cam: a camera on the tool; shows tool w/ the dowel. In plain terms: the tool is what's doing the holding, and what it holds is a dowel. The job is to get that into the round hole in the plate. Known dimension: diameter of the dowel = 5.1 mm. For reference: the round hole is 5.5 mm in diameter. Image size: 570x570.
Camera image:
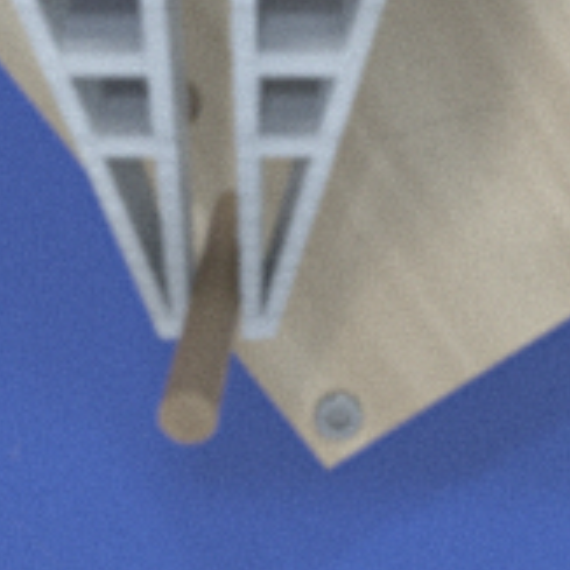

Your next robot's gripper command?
Tilt the dowel's tail end 6° nearer to the camera, pivoting on its tip. Shift the dowel 10 mm to the left and 7 mm nearer to the camera. Then push it straight in.
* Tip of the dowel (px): (237, 210)
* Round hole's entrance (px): (176, 103)
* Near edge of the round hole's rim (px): (184, 77)
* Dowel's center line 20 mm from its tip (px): (216, 298)
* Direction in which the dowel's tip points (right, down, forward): [0.11, -0.66, 0.74]
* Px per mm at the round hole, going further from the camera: 9.6
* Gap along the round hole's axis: 4 mm
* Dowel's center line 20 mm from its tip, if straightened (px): (221, 279)
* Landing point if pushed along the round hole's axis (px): (239, 199)
